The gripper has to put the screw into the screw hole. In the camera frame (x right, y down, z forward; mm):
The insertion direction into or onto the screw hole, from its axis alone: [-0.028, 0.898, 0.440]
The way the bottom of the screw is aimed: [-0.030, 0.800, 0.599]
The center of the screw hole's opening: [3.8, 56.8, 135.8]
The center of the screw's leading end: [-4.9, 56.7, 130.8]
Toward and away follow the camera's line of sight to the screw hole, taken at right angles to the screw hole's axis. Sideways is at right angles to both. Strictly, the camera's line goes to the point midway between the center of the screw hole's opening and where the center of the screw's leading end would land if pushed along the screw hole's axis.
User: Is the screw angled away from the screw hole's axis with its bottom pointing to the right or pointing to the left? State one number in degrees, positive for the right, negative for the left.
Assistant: 0

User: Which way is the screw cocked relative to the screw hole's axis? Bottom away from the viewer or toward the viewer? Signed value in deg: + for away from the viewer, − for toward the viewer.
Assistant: 11

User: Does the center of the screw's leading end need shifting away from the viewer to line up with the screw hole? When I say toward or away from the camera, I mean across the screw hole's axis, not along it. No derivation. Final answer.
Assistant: yes

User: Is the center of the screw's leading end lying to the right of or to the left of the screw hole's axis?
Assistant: left
